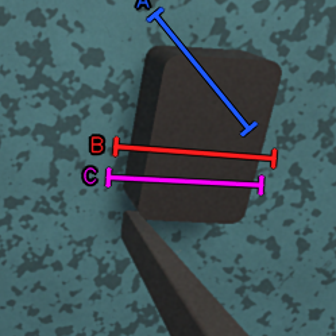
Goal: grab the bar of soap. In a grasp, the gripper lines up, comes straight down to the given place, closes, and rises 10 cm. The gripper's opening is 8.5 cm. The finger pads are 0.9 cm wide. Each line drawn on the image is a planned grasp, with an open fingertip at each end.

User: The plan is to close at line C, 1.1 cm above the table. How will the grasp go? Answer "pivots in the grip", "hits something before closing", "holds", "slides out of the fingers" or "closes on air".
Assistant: holds
